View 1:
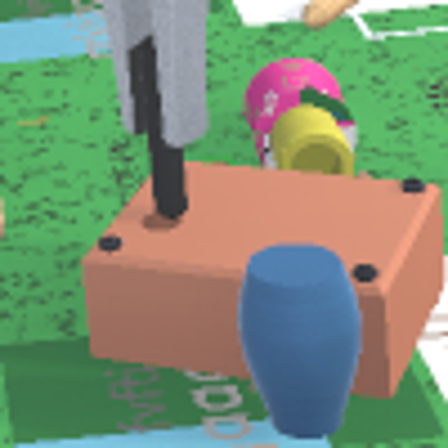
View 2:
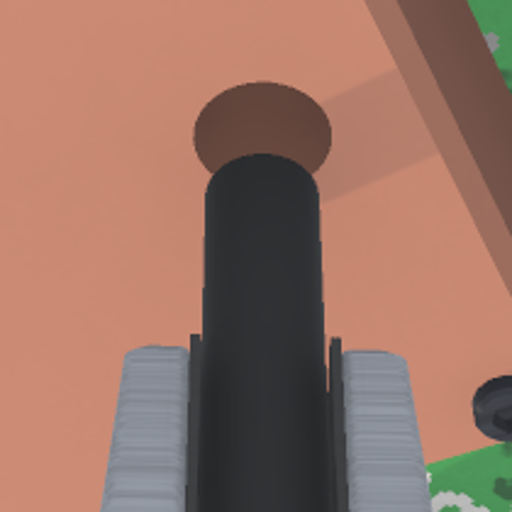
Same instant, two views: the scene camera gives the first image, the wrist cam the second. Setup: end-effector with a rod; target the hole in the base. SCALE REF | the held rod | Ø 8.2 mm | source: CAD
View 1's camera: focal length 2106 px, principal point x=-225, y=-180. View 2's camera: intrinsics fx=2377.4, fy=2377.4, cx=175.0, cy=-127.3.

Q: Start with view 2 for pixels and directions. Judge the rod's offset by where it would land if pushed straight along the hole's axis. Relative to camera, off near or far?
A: Far
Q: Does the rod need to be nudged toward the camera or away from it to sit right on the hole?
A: Toward it
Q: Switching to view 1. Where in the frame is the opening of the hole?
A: x=160, y=221
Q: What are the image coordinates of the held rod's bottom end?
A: x=171, y=213
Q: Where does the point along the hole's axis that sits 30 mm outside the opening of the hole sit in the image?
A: x=150, y=107
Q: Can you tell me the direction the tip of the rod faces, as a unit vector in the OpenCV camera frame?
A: [0.13, 0.96, 0.24]
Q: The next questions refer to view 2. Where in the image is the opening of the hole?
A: x=262, y=137
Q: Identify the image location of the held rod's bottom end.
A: x=262, y=186
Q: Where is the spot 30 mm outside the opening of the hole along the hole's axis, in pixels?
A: x=265, y=445
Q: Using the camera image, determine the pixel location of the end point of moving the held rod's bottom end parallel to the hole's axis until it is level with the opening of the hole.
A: x=262, y=180
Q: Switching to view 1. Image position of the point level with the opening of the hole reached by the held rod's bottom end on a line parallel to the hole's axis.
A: x=171, y=215
